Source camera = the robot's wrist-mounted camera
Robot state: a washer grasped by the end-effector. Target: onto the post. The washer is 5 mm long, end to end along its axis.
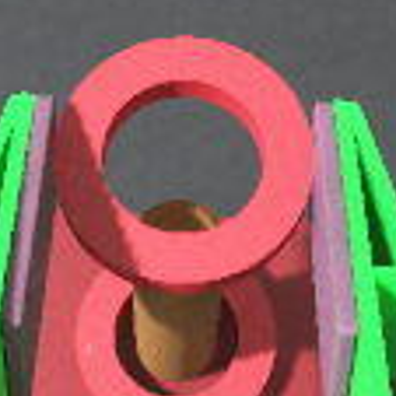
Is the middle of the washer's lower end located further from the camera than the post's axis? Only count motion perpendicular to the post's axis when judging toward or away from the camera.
yes
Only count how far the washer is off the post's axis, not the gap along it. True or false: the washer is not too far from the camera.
False
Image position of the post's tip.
[178, 242]
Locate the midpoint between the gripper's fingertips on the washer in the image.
[183, 141]
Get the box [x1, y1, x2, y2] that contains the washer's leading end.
[56, 55, 308, 294]
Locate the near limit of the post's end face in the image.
[177, 281]
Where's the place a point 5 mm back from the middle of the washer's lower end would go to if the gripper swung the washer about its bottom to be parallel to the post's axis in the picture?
[183, 153]
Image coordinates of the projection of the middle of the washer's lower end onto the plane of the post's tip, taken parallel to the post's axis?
[182, 193]
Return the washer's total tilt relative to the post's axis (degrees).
2°
